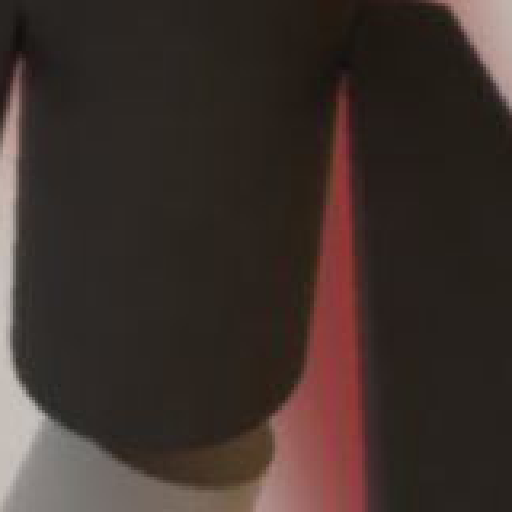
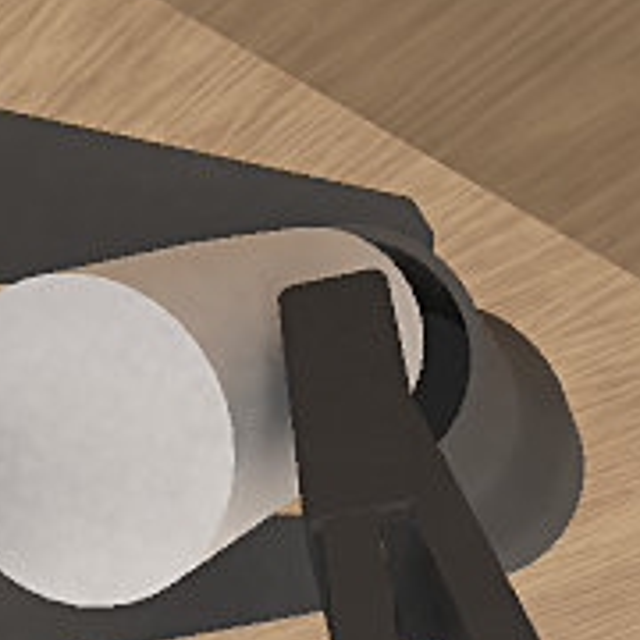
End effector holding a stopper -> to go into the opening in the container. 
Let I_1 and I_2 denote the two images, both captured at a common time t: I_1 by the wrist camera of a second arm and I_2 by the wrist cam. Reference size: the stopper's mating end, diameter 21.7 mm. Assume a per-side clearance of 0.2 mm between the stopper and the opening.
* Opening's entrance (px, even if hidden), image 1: [160, 339]
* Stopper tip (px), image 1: [169, 413]
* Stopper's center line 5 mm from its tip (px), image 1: [149, 462]
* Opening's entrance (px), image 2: [344, 361]
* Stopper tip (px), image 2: [316, 337]
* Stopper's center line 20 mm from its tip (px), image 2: [225, 377]
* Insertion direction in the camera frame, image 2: [0.25, 0.07, 0.97]
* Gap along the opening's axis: 7 mm
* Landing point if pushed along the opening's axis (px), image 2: [327, 347]
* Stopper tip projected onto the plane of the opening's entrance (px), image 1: [174, 353]
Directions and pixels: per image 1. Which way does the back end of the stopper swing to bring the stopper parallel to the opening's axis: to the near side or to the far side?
Far side
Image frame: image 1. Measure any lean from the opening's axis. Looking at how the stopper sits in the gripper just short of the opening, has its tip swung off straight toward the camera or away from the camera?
Its tip has swung 13° away from the camera.
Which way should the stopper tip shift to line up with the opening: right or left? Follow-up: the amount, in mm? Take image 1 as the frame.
Left, 1 mm
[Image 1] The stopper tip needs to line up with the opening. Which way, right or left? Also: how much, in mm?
Left, 1 mm
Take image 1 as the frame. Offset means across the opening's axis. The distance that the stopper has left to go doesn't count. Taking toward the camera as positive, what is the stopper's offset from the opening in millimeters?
2 mm
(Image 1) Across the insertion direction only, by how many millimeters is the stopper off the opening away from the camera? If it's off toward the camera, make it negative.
-2 mm
